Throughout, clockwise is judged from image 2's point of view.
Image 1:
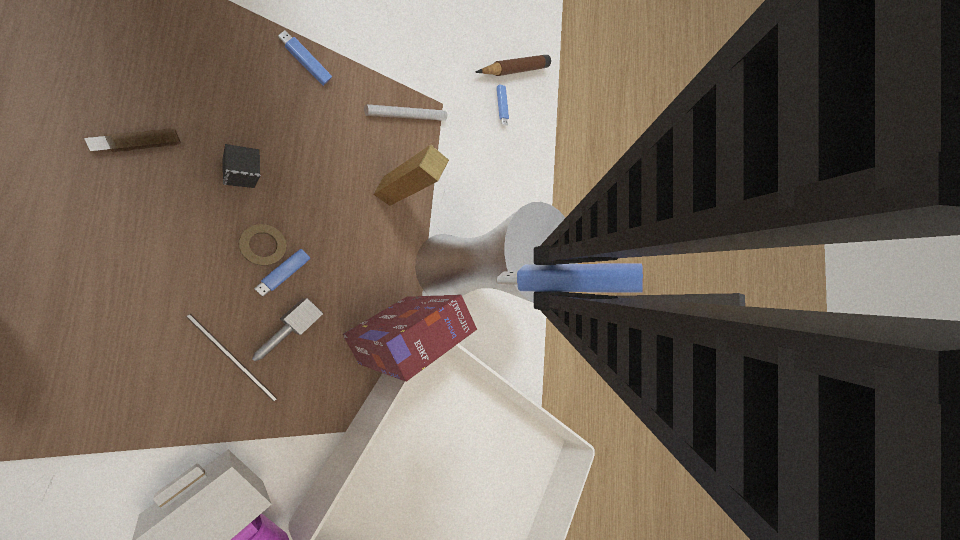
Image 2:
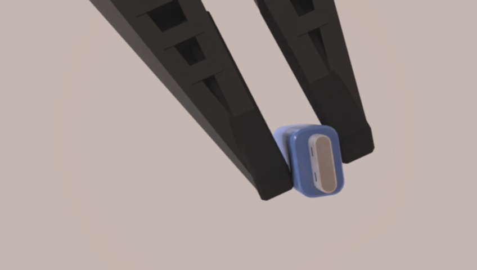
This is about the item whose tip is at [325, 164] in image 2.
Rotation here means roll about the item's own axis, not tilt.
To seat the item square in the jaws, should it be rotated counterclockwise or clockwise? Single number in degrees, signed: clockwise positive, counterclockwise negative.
-16
